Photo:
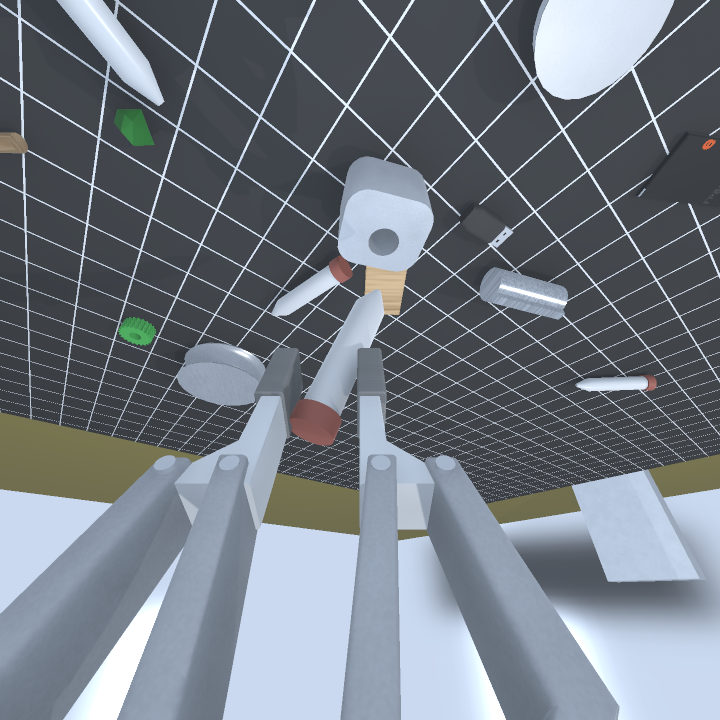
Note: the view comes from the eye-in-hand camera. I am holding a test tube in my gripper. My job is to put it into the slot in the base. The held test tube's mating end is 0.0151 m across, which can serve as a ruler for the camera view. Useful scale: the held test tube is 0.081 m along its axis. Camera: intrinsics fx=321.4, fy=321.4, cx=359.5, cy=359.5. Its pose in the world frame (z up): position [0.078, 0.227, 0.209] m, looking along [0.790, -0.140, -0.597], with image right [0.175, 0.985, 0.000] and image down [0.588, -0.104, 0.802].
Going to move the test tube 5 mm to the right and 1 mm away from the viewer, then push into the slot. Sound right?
No. Swing the test tube's back end 18.9 degrees to the right and 4.0 degrees away from the viewer, pivoting on its leading end. Then make that move, and push it straight in.
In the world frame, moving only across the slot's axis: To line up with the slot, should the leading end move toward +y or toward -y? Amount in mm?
+y, 5 mm
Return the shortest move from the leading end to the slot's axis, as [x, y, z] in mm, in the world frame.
[1.7, 4.8, 0.0]
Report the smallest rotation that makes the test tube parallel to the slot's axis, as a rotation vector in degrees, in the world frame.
[-19, 5, 0]
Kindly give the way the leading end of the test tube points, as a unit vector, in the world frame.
[0.09, 0.32, -0.94]
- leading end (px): [377, 292]
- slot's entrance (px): [383, 242]
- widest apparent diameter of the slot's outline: 31 px
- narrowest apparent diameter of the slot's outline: 27 px
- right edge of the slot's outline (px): [399, 241]
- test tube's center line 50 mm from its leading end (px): [341, 366]
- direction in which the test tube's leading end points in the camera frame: [0.33, -0.74, 0.59]
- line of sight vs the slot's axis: 33.5 degrees
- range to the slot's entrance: 20.2 cm
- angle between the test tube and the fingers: 28.5 degrees
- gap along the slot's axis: 44 mm
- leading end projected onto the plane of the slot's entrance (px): [375, 241]
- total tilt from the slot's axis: 19.3 degrees
